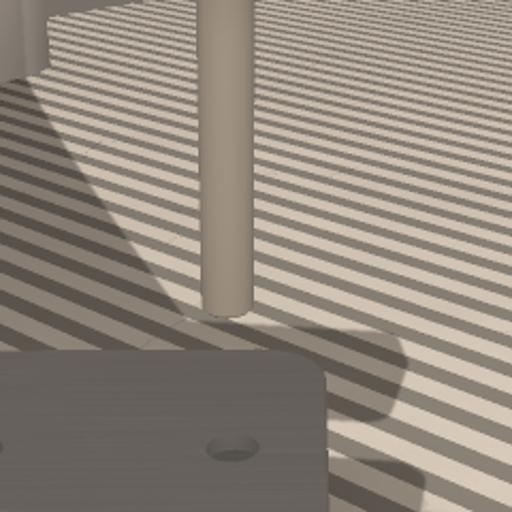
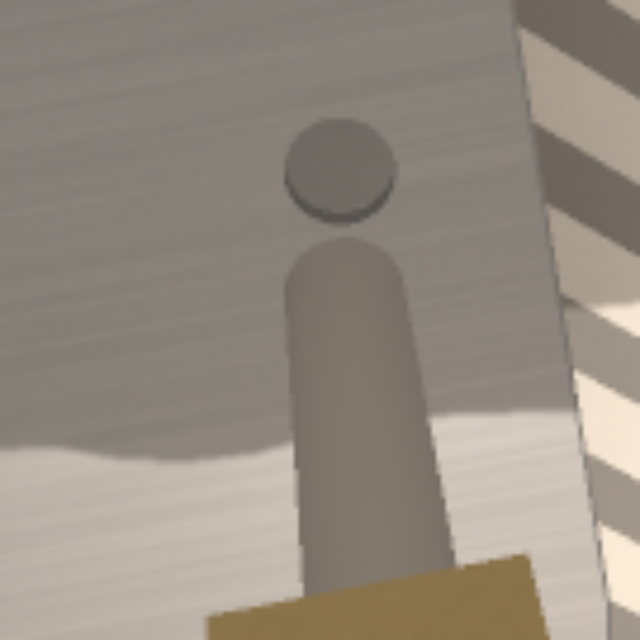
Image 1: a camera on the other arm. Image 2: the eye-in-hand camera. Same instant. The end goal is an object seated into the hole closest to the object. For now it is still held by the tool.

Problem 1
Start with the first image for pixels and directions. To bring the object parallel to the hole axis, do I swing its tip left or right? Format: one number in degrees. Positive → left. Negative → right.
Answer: -1
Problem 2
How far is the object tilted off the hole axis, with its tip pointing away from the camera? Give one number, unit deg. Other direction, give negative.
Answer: 3
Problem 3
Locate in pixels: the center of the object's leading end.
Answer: (227, 308)
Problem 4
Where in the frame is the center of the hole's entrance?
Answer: (232, 448)
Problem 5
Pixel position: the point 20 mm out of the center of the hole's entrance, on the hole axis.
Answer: (228, 328)
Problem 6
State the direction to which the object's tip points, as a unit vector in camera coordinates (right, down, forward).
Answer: [-0.05, 0.89, 0.45]
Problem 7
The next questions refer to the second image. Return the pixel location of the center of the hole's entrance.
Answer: (339, 171)
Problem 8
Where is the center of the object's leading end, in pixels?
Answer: (344, 290)
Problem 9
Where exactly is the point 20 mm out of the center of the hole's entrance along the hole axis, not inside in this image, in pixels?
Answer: (343, 269)
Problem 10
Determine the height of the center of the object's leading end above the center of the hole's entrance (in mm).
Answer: 23.4 mm
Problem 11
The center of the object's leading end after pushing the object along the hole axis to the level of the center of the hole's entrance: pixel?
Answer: (340, 173)
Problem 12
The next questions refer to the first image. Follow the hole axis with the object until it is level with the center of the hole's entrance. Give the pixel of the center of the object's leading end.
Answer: (232, 448)
